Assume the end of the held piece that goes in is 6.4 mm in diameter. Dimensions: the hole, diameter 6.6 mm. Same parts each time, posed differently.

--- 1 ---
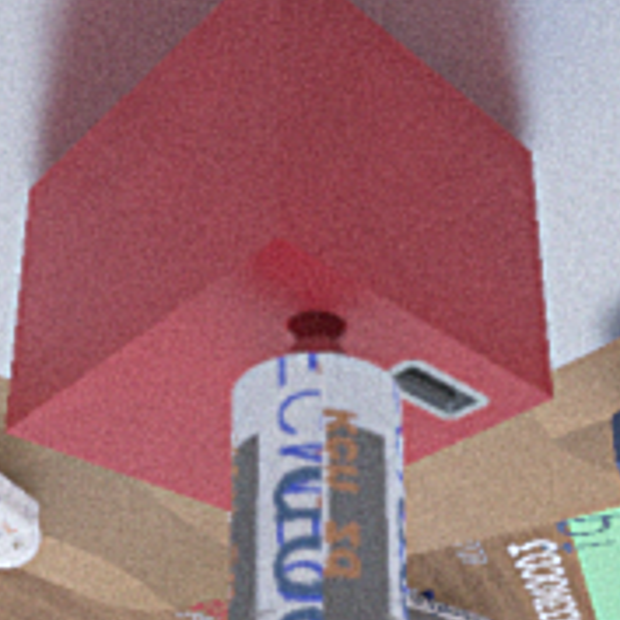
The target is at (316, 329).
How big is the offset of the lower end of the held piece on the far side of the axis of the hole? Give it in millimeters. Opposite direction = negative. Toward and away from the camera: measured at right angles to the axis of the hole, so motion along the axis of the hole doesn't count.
0

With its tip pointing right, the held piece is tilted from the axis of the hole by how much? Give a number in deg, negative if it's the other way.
0

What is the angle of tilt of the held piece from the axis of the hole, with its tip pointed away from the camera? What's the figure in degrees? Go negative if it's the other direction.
0
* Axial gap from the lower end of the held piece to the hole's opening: 3 mm

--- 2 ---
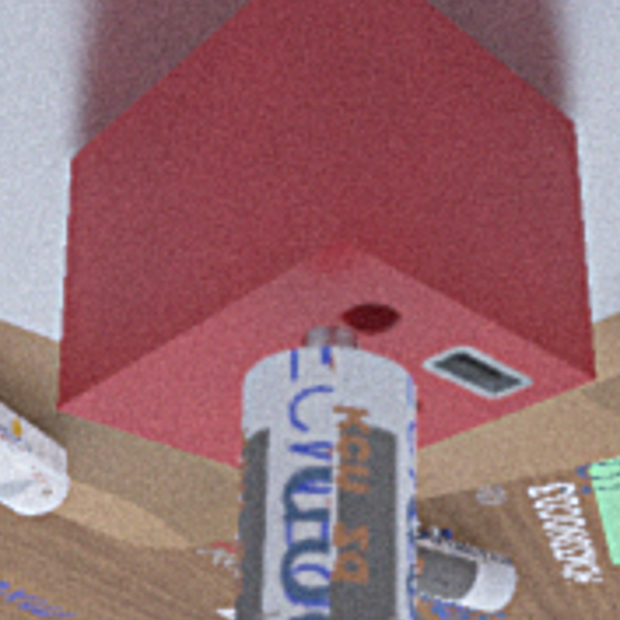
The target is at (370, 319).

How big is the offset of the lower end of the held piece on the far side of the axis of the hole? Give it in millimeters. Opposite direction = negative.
-5

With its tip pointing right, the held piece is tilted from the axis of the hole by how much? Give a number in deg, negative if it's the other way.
+2

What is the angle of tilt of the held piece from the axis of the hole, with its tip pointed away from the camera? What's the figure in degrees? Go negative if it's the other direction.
+1
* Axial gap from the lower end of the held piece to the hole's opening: 5 mm

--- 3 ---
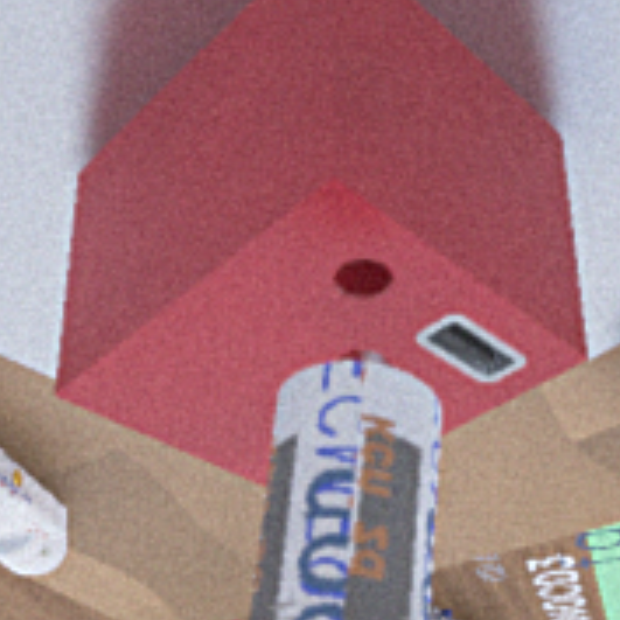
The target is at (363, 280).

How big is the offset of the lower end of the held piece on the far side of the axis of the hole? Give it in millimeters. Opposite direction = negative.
+1

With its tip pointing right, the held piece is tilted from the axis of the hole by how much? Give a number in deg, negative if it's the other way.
+6

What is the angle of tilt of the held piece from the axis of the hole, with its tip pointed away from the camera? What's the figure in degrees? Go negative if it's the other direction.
0
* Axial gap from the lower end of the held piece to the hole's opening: 11 mm

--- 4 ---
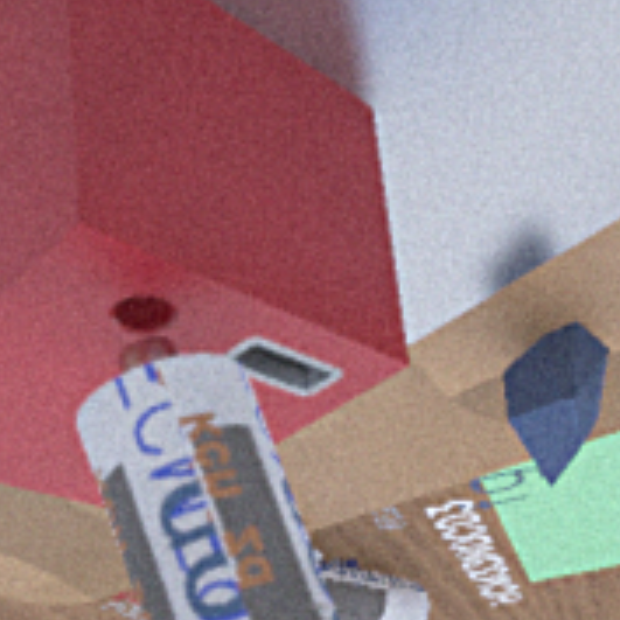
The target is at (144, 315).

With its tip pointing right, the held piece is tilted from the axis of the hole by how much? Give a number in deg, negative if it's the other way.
-15

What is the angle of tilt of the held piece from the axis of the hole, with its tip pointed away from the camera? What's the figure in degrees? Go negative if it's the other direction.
-3
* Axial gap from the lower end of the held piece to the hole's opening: 4 mm

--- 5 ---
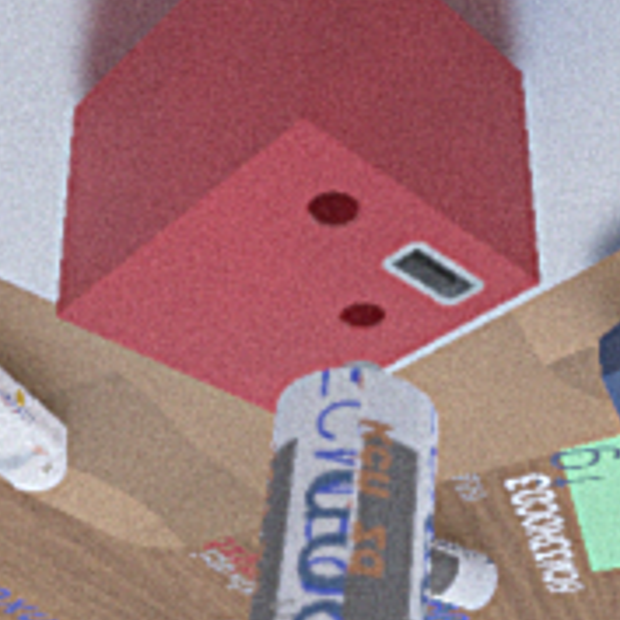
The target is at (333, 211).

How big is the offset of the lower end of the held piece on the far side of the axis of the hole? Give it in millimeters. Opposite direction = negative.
-6

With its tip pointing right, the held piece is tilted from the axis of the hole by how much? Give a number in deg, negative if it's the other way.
+5

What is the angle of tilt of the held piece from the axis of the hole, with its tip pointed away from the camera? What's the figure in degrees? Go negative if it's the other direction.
+6
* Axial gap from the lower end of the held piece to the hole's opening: 28 mm

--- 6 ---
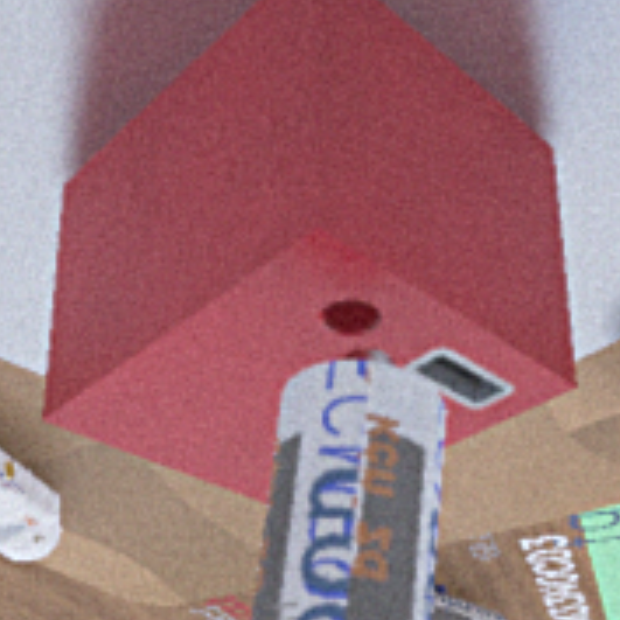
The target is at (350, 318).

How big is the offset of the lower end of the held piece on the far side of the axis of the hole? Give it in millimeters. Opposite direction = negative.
-1

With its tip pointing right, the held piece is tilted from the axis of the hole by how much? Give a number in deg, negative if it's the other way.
+6

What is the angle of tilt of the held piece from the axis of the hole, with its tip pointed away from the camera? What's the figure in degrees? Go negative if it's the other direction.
+3
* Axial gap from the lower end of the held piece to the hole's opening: 7 mm

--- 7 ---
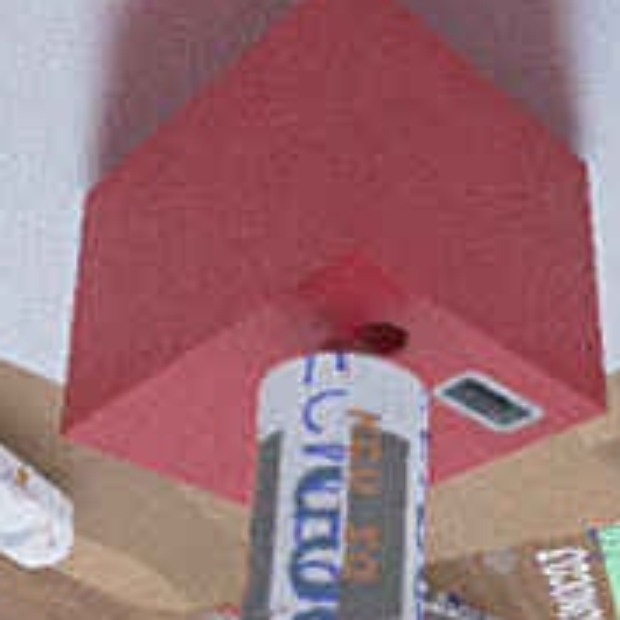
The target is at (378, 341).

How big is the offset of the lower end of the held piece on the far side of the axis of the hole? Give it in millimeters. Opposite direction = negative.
-1

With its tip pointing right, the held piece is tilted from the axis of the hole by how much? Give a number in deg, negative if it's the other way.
+2

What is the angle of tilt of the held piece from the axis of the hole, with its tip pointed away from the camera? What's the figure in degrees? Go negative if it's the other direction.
0
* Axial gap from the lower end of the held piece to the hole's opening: 2 mm
